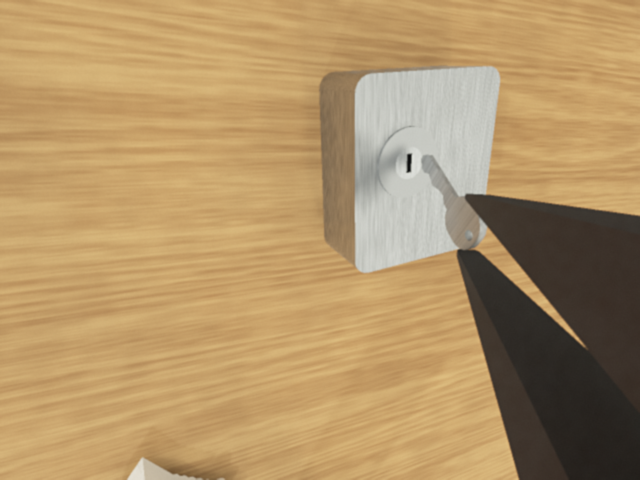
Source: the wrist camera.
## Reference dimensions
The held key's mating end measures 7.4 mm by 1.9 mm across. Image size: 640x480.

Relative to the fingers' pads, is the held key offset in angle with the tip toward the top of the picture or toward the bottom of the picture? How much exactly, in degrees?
Up, 36 deg
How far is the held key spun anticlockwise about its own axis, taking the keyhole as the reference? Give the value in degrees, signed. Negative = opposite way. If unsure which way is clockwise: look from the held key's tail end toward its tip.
0
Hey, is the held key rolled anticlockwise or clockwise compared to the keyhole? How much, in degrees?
0 deg
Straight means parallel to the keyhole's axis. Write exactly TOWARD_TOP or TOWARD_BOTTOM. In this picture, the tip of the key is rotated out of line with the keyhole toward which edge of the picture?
TOWARD_TOP
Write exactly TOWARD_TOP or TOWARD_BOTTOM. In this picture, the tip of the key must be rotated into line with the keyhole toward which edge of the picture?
TOWARD_BOTTOM
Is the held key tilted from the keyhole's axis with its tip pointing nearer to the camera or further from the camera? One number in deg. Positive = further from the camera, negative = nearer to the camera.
-9
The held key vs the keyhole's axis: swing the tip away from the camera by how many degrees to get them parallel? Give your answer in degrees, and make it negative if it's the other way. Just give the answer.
9
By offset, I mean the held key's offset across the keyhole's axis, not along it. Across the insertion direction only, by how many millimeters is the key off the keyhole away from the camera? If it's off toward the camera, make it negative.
+1.7 mm
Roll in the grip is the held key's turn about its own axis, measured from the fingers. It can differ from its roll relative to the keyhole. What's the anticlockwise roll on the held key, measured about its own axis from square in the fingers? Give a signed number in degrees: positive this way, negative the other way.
5
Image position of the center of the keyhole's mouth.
(409, 163)
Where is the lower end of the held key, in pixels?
(423, 156)
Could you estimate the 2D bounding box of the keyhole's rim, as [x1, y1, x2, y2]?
[406, 153, 412, 173]
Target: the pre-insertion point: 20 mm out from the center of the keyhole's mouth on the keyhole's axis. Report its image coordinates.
(440, 173)
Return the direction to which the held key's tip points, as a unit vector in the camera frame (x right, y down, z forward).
[-0.31, -0.80, 0.51]
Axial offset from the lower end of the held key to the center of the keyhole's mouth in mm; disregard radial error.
5.5 mm
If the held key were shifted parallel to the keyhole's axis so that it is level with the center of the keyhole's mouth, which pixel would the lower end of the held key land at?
(415, 154)
